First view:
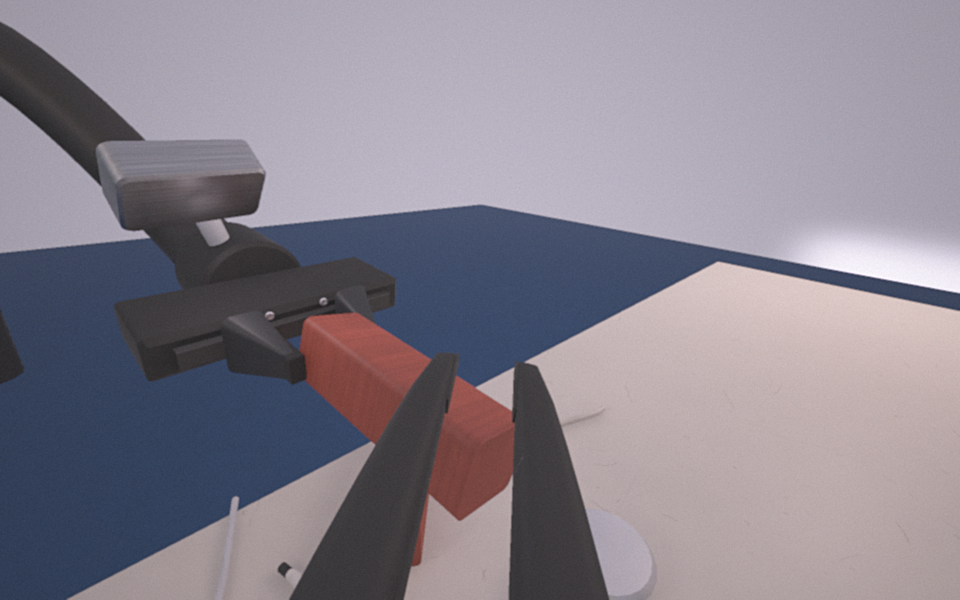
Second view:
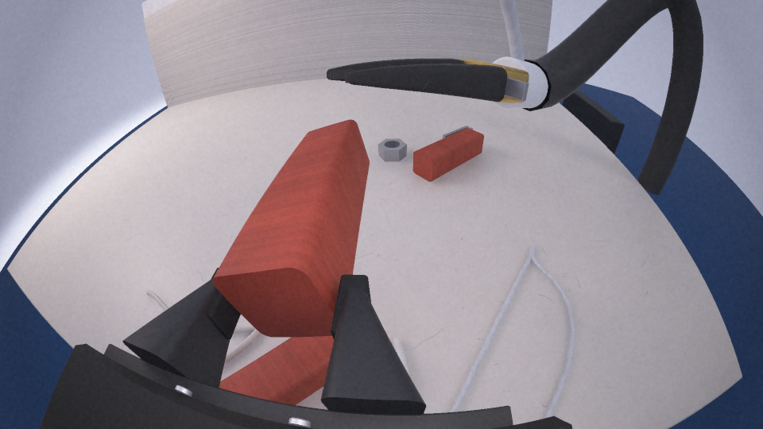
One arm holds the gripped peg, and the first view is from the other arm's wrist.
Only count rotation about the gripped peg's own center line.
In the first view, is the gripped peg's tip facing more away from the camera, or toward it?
Toward
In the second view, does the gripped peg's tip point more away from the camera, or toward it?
Away
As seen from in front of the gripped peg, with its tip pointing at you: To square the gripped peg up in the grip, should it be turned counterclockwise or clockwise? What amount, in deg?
Counterclockwise, 13°
